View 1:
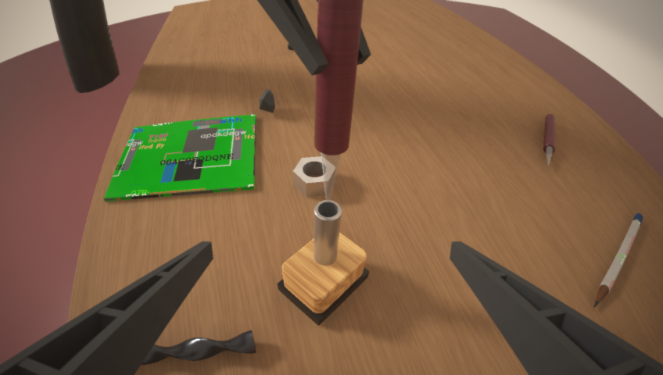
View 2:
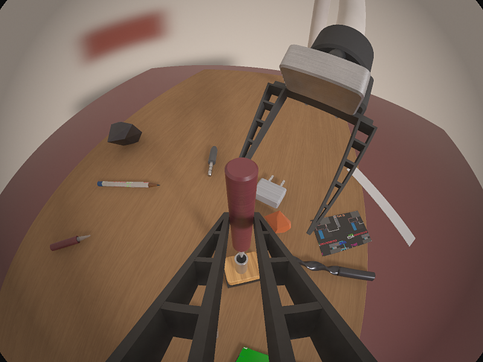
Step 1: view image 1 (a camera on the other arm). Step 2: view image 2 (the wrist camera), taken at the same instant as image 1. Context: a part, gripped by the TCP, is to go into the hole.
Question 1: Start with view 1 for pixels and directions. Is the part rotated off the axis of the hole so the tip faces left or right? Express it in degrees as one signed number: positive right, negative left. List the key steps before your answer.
Tip at (328, 200)
50 mm back along its center line: (334, 92)
If it were straight, that would be at (334, 93)
The difference has a component of 0.3 px right
At about 3.19 px/mm, that's 0.3 / 3.19 = 0.1 mm
Its tail end leans asin(0.1 / 50) = 0° that way
Answer: 0

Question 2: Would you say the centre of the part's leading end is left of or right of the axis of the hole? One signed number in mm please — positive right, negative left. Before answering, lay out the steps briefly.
Tip at (328, 200), hole at (328, 209)
Gap along the axis ≈ 5.2 mm
Pushed straight in, it lands at (327, 209)
Its miss has a component of 0.6 px left
Scale that way ≈ 2.37 px/mm
Offset = 0.6 / 2.37 = 0.3 mm
Answer: -0.3
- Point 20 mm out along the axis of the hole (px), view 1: (330, 174)
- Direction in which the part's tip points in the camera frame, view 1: [-0.05, 0.70, 0.71]
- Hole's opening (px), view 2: (241, 258)
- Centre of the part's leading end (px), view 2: (241, 256)
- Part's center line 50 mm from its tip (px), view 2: (241, 230)
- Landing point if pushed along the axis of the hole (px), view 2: (241, 258)

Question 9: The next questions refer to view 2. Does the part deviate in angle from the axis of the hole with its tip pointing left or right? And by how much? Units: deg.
0°
